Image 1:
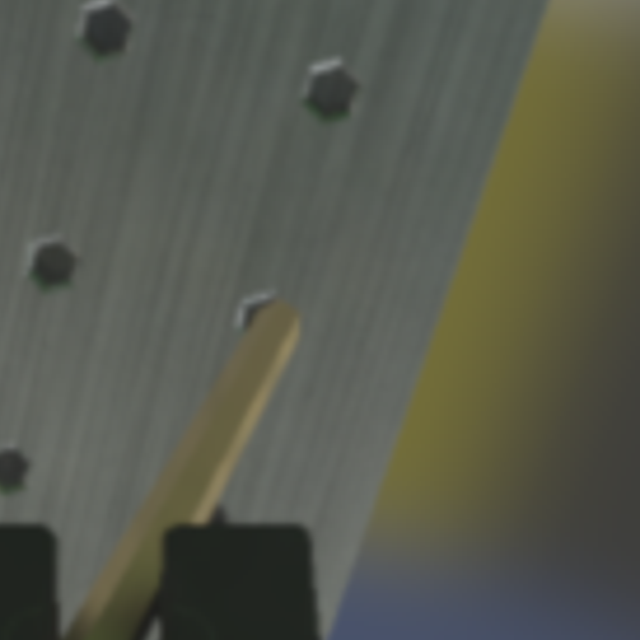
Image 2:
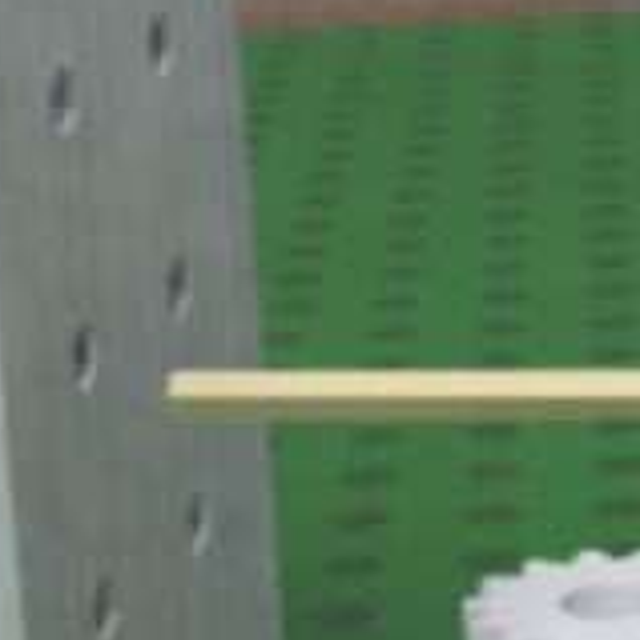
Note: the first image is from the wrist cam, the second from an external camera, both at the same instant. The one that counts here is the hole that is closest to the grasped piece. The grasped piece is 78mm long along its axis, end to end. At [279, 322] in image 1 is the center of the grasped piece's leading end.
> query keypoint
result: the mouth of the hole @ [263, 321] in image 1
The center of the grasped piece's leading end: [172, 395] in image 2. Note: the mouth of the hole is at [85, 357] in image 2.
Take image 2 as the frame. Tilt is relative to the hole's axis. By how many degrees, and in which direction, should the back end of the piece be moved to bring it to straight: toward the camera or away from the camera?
7°, toward the camera
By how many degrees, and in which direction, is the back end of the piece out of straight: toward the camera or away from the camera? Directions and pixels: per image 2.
7°, away from the camera
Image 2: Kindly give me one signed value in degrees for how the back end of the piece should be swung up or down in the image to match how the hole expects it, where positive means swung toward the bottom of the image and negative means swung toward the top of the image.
+2°
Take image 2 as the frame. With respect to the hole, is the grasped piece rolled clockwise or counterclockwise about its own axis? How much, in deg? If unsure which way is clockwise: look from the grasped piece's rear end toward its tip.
14° counterclockwise
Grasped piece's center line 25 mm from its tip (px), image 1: [228, 414]
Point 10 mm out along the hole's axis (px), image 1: [260, 358]
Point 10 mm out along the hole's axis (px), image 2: [213, 361]
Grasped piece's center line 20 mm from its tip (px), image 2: [445, 395]
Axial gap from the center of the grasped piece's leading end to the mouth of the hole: 7 mm
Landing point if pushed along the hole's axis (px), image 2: [83, 392]
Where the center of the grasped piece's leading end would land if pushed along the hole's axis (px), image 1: [281, 297]
